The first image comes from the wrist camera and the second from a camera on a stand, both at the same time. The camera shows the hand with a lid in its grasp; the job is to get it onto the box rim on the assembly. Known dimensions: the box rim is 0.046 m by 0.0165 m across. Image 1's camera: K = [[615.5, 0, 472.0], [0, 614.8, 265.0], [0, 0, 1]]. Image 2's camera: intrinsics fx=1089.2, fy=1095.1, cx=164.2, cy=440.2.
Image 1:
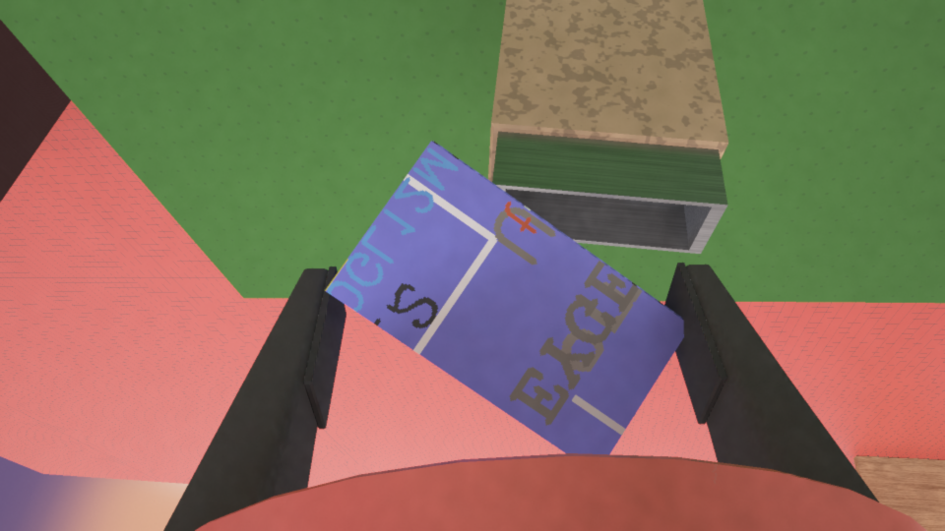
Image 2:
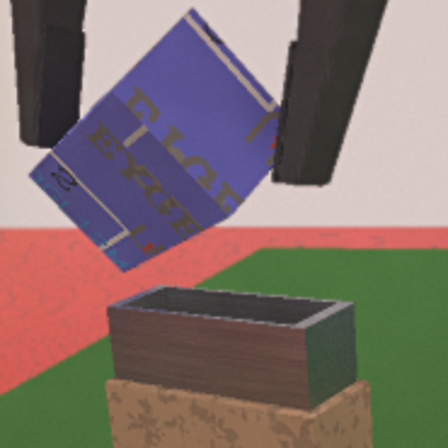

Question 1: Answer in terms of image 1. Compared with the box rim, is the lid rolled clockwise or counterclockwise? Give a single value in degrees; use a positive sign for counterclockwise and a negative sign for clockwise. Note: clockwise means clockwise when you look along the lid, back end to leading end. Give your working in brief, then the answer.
Across its leading end, its midline runs from (428, 154) to (662, 320)
Matched to the box rim, that would run from (431, 167) to (677, 319)
So it's rolled about 18° clockwise
Final answer: -18

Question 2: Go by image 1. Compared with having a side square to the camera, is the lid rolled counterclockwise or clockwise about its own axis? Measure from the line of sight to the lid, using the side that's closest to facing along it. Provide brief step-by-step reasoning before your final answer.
Across its leading end, its midline runs from (428, 154) to (662, 320)
Square to the camera, that would run from (428, 160) to (671, 320)
So it's rolled about 9° clockwise
Final answer: clockwise

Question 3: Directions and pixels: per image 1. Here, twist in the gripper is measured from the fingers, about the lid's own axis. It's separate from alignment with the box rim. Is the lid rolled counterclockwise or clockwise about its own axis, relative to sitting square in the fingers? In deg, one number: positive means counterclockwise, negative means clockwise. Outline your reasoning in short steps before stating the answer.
Across its leading end, its midline runs from (428, 154) to (662, 320)
Square in the fingers, that would run from (428, 160) to (670, 321)
So it's rolled about 8° clockwise
Final answer: -8

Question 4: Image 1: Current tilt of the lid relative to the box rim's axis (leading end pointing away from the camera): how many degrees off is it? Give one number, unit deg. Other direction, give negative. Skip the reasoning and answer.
-21

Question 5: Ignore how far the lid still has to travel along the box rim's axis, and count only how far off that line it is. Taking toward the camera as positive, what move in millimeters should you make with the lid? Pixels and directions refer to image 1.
-13.4 mm

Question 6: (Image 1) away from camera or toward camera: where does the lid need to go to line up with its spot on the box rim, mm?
away from camera, 13.4 mm
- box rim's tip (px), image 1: (601, 220)
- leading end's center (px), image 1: (547, 239)
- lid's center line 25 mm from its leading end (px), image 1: (469, 356)
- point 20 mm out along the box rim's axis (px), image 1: (602, 303)
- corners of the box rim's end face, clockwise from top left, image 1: (492, 184), (727, 205), (700, 253), (488, 234)
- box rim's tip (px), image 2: (224, 304)
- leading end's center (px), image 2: (205, 209)
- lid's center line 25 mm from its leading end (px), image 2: (115, 114)
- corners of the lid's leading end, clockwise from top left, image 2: (185, 203), (303, 132), (230, 217), (123, 273)
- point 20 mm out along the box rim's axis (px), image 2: (215, 197)
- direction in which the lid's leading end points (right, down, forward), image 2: [0.69, 0.67, 0.26]
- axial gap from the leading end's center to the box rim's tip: 14.9 mm
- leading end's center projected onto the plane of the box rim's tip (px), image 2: (212, 284)
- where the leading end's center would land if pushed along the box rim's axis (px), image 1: (550, 177)
